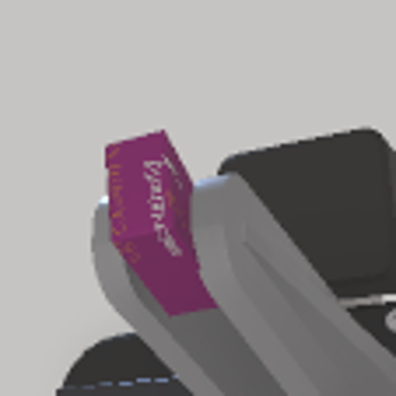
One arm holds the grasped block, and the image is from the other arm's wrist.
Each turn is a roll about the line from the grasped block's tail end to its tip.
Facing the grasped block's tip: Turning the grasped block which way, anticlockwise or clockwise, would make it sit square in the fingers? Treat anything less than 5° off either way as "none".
clockwise
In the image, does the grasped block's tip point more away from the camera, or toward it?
toward
